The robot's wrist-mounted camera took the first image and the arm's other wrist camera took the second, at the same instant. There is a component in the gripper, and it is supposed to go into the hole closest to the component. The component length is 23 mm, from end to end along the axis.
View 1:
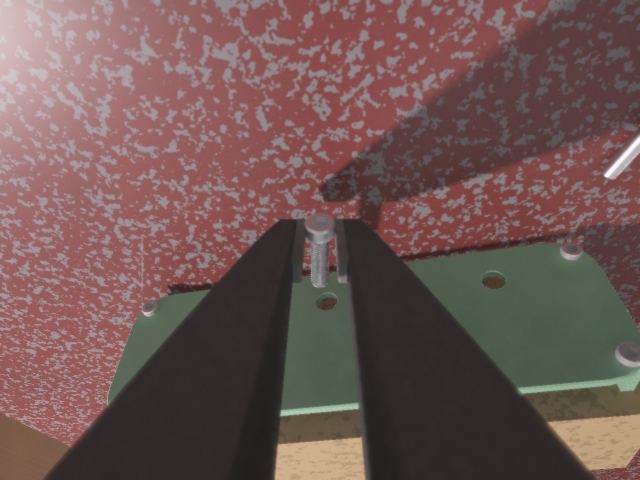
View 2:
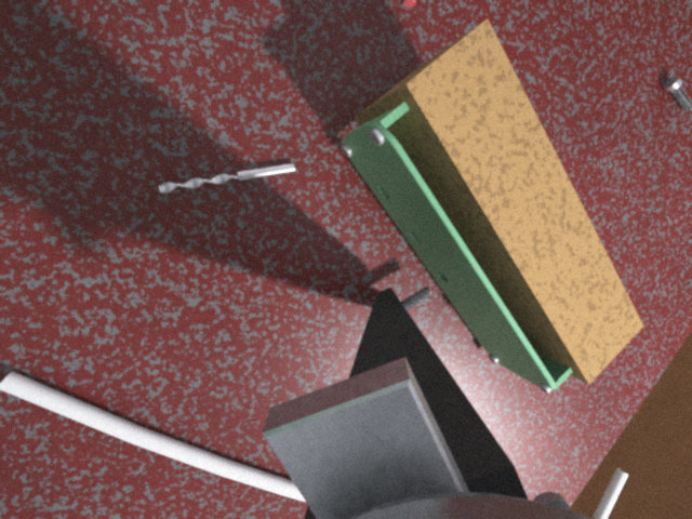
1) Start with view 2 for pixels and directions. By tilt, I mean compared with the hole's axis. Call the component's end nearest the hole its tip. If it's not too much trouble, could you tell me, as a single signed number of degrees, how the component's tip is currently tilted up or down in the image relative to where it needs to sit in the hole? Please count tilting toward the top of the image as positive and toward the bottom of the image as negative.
-10°

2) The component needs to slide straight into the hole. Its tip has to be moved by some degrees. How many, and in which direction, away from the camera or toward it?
7 degrees, toward the camera.

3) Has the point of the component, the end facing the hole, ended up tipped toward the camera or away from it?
Away from it

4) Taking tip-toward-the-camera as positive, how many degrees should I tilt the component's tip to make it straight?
7 degrees
